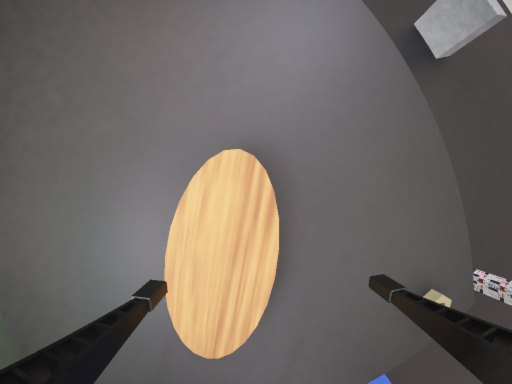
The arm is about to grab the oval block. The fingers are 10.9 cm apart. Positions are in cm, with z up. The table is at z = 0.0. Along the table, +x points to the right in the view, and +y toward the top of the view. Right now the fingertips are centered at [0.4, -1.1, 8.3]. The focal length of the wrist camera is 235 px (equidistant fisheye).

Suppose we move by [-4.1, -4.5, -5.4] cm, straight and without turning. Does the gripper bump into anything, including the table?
No

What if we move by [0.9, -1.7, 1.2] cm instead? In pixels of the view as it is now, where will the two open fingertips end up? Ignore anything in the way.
[181, 327] and [388, 314]

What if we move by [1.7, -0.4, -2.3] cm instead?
[207, 280] and [374, 272]

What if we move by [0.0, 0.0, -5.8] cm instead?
[192, 258] and [334, 256]

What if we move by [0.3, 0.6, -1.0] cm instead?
[177, 270] and [366, 265]
